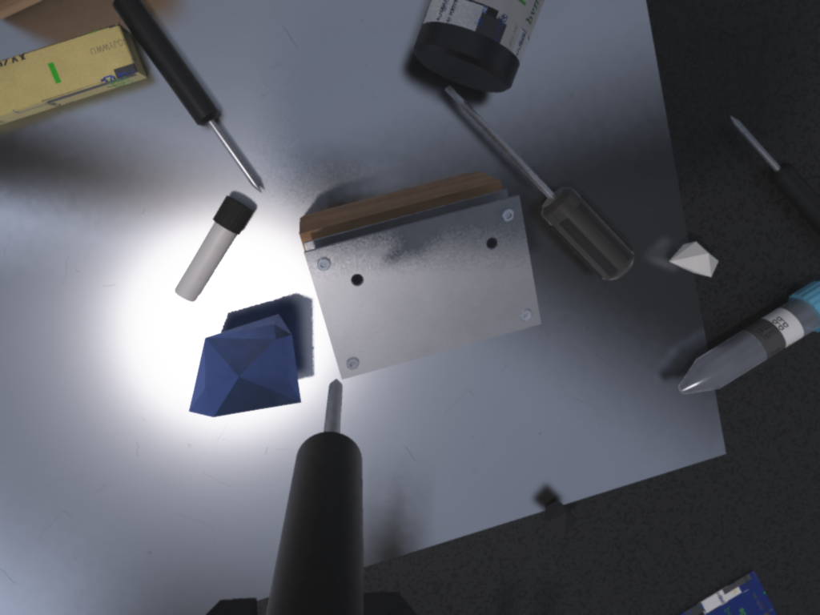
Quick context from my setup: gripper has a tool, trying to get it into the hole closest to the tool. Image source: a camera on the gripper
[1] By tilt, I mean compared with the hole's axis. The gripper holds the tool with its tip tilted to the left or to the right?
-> The tip is tilted to the right.
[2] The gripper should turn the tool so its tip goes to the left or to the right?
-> So the tip goes to the left.
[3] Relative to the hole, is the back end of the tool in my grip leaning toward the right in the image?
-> No
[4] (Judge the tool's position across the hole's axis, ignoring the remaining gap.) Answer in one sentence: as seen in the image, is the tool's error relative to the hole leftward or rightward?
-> Its error is leftward.
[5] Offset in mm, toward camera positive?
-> -1 mm
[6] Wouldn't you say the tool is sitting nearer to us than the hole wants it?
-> No
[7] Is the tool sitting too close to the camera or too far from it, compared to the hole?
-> Too far
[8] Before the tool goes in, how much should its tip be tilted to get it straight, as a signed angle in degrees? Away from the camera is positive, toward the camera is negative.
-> -4°
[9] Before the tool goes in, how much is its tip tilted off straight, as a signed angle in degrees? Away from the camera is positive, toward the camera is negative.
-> +4°
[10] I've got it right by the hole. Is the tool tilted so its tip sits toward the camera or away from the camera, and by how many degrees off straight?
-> Tip away from the camera, 4°
